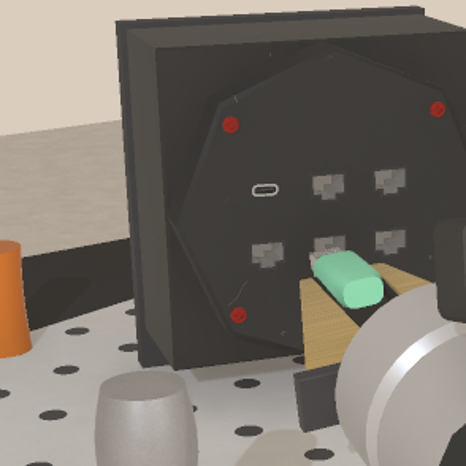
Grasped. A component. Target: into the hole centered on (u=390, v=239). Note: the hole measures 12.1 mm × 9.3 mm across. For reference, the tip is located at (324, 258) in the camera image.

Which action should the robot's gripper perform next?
Roll the component 6° clockwise, as seen from its tail end. Shift the component 27.6 mm to the right and 4.2 mm toward the top of the picture. Then slide it straight in.
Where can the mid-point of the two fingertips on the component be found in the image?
(340, 275)
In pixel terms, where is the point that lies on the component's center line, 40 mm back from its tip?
(357, 287)
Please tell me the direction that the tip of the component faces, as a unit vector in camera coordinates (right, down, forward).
[-0.34, -0.31, 0.89]
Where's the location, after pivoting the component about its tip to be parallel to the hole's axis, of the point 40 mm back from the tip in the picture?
(358, 287)
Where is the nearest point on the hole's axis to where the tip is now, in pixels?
(392, 241)
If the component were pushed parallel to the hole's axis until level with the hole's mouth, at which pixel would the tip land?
(323, 256)
